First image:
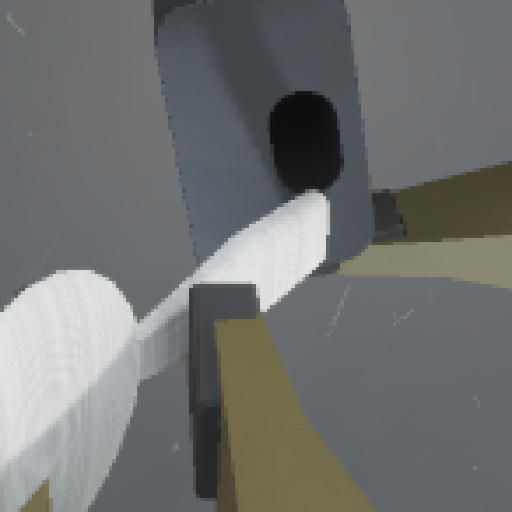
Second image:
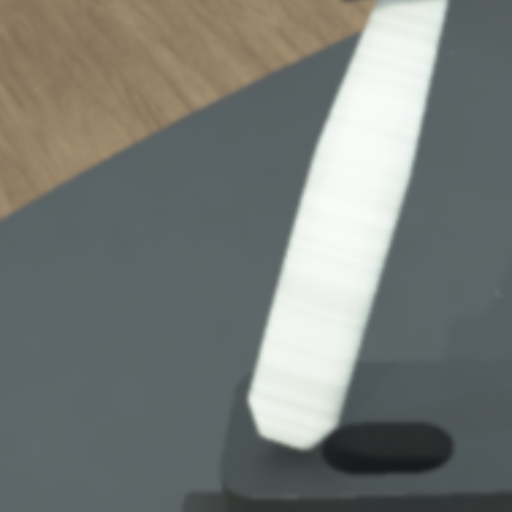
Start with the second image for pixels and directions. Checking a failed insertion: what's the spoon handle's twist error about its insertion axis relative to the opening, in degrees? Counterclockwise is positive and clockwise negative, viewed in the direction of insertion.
-10°

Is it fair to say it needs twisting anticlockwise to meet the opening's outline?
Yes

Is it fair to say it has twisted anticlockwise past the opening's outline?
No

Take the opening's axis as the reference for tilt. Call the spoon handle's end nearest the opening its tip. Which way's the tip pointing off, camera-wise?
Toward the camera.

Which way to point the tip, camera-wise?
Away from the camera.

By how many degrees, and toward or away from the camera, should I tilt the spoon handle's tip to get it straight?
20 degrees, away from the camera.

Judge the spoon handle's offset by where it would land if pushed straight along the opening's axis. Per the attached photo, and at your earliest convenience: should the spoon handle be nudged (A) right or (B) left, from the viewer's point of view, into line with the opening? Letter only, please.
A

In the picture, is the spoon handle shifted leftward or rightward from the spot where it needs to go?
It's shifted leftward.

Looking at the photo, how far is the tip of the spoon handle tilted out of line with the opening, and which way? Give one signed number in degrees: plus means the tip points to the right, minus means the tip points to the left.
-19°

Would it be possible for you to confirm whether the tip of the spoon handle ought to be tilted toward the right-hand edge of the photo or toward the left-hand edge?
It ought to be tilted toward the right-hand edge.
